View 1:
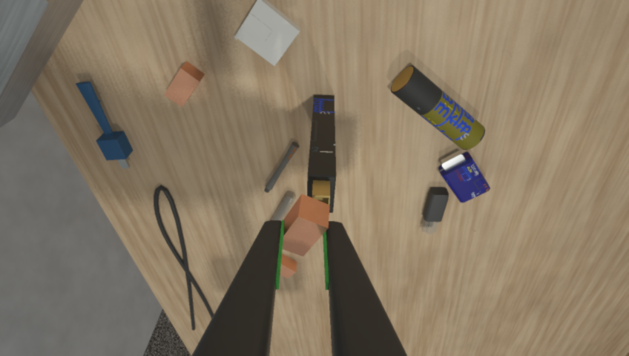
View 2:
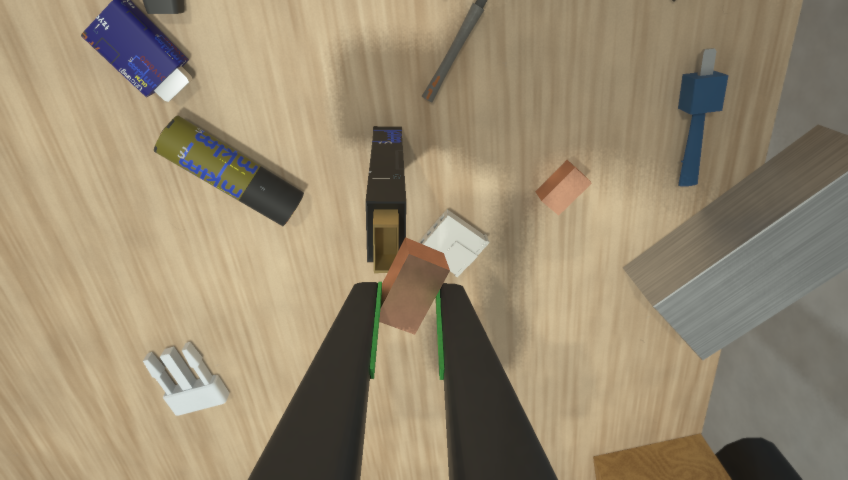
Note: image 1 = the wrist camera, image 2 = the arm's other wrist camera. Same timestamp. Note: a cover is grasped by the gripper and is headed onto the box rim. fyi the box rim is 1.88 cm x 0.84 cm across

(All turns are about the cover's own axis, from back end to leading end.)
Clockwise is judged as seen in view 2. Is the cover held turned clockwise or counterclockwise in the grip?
clockwise
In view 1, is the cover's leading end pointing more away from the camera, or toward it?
away
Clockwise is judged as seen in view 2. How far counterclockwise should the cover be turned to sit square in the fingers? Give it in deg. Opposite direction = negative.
25
